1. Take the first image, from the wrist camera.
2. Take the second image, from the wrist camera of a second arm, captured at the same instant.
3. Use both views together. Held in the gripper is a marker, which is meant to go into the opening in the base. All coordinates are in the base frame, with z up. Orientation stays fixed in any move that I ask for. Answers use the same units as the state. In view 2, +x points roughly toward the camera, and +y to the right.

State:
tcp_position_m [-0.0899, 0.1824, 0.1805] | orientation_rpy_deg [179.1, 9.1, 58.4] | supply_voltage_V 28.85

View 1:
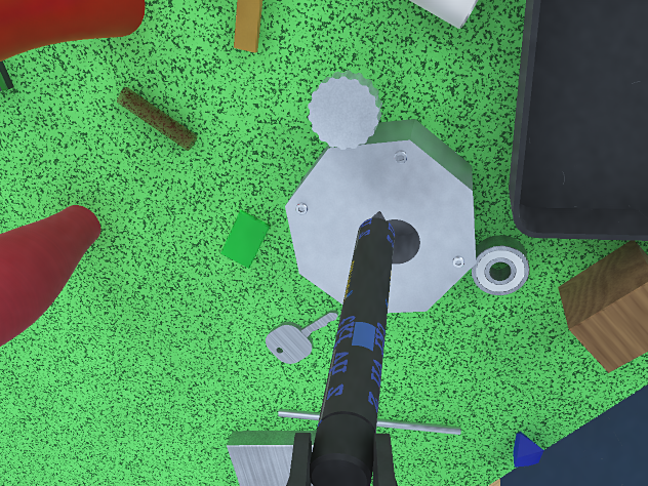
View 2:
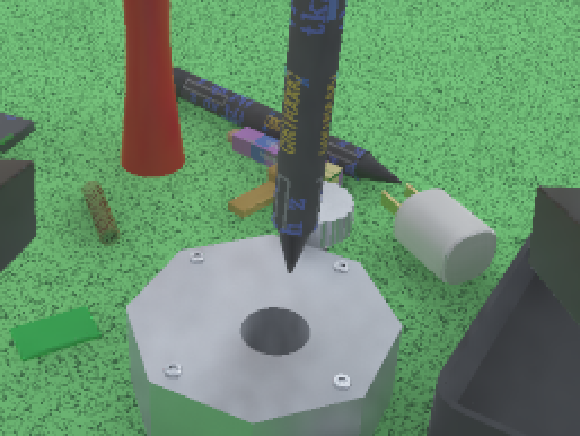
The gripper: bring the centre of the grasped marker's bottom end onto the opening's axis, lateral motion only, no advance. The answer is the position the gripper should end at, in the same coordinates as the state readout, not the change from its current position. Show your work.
Now at [-0.0899, 0.1824, 0.1805]
Move by [0.0188, -0.0034, 0.0000]
x: -0.0899 + 0.0188 = -0.0711
y: 0.1824 - 0.0034 = 0.1790
z: 0.1805 + 0.0000 = 0.1805
Final answer: [-0.0711, 0.1790, 0.1805]
